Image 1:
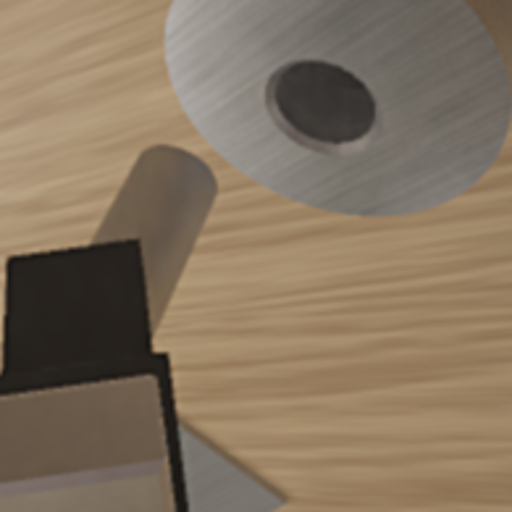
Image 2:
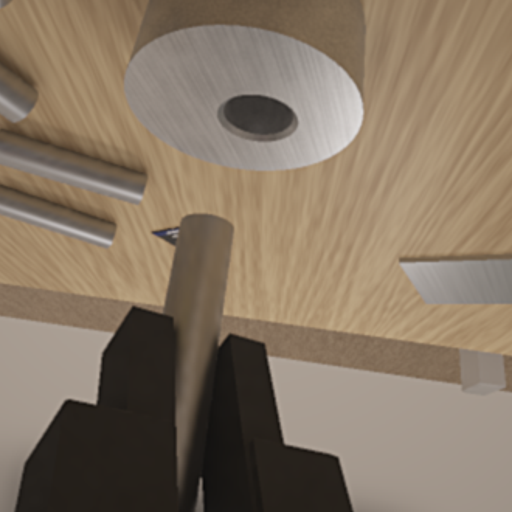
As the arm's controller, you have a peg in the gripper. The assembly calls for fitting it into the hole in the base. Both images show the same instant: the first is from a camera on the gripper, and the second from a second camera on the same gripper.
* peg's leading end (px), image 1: (176, 178)
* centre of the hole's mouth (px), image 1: (322, 108)
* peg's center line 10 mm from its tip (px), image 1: (152, 225)
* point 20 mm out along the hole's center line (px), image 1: (285, 190)
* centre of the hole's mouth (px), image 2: (257, 119)
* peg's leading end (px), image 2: (207, 226)
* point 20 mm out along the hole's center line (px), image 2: (246, 191)
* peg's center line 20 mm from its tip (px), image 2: (194, 305)
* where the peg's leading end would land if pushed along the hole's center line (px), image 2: (222, 143)
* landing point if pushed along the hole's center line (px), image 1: (231, 84)
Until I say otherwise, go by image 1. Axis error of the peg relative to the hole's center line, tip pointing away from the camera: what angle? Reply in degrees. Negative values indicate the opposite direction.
1
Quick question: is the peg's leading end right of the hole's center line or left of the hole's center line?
left
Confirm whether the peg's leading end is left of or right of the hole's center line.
left
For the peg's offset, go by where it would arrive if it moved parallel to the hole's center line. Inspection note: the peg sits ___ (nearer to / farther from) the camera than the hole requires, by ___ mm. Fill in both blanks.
Farther from, 4.7 mm
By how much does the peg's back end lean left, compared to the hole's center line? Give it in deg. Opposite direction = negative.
-3
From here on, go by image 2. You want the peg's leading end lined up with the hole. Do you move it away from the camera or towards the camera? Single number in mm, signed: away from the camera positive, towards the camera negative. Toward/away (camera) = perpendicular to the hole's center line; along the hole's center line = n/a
-14.1
